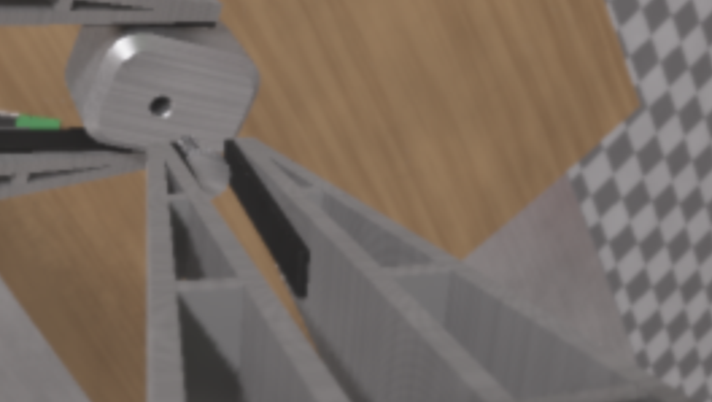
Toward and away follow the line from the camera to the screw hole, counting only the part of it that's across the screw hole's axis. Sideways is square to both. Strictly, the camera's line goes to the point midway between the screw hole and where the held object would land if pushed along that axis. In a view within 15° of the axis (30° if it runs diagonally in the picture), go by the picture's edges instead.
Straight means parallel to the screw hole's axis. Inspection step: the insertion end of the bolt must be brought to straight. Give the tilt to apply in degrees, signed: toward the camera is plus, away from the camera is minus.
18°
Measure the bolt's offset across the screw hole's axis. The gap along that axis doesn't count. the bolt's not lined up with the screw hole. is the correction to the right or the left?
to the left
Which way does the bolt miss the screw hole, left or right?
right
